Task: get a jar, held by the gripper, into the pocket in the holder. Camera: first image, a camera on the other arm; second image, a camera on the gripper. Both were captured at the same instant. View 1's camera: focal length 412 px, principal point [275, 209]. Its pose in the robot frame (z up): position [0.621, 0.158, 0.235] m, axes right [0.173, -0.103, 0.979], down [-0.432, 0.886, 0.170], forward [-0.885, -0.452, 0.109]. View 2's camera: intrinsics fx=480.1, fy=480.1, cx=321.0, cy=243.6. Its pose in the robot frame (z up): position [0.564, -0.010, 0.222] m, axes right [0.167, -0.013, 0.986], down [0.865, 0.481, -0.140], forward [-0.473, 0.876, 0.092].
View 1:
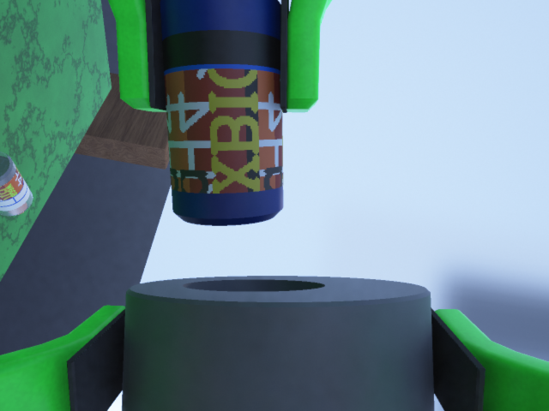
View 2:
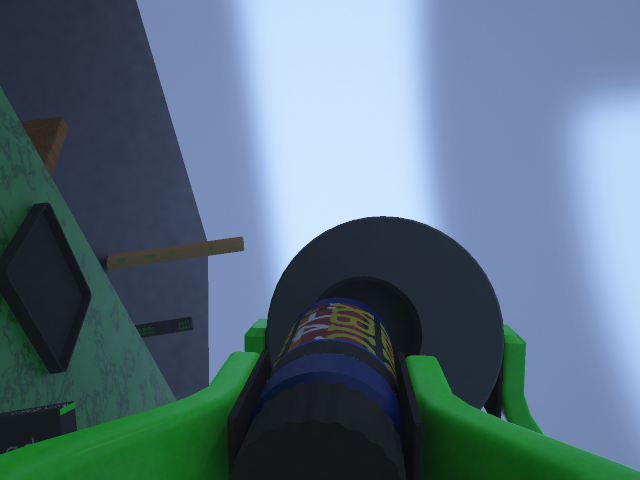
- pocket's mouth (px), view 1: [254, 284]
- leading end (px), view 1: [229, 215]
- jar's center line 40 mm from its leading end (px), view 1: [223, 45]
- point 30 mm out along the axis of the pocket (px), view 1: [255, 165]
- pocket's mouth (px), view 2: [363, 334]
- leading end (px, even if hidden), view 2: [339, 344]
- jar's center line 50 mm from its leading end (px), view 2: [323, 454]
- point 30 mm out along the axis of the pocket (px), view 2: [363, 341]
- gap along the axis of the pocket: 16.9 mm
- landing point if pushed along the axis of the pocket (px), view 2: [342, 340]
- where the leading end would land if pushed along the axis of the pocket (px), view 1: [228, 285]

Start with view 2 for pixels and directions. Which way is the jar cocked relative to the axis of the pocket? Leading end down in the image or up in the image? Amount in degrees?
up, 16 degrees

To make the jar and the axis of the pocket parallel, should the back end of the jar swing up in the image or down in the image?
up

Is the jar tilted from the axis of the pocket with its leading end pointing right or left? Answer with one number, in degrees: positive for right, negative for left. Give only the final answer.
1

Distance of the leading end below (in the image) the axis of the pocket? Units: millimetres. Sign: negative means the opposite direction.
1.8

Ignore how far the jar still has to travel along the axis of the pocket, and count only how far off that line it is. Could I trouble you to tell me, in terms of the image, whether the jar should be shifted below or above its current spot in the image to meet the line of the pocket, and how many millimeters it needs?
Above, 1.8 mm

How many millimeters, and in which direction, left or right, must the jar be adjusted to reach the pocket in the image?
6.3 mm, right

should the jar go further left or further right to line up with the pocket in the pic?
further right
